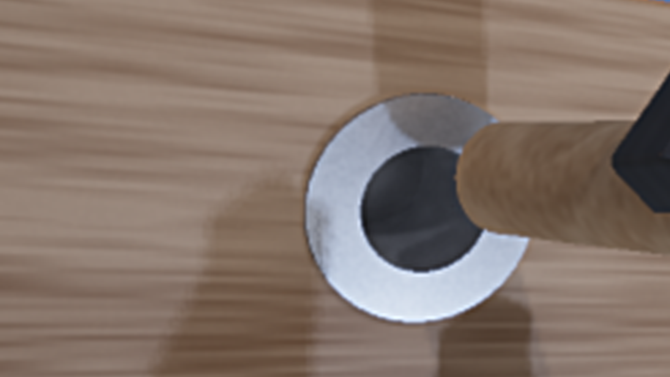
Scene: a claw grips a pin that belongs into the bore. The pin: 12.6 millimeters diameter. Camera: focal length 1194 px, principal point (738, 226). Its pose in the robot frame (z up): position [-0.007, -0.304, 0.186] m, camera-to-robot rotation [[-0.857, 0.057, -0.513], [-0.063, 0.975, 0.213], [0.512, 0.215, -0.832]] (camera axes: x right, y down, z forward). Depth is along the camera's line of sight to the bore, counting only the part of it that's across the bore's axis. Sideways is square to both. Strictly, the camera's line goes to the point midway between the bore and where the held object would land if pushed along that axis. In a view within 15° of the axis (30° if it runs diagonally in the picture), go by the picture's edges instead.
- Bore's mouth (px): (426, 209)
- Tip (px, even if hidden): (498, 177)
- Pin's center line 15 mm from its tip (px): (578, 182)
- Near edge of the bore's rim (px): (370, 177)
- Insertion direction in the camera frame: [-0.51, -0.22, 0.83]
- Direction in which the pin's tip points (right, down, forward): [-0.69, -0.06, 0.72]
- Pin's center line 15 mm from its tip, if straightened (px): (549, 204)
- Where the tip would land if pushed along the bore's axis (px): (465, 160)

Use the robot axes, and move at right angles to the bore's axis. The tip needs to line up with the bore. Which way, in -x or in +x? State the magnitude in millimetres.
5 mm +x

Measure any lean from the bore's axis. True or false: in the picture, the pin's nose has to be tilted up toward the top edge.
True

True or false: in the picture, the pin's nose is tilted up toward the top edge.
False

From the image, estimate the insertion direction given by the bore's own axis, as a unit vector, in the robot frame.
[0.00, 0.00, -1.00]

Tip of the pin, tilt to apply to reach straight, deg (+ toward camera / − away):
-6.4°

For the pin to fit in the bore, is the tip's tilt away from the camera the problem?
No

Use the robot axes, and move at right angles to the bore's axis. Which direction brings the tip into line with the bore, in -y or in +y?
+y

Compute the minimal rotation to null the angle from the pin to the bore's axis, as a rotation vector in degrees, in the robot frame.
[-8, 13, 0]

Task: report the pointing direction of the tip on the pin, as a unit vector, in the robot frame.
[0.22, 0.14, -0.97]

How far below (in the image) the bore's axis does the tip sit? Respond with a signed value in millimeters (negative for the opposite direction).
-7
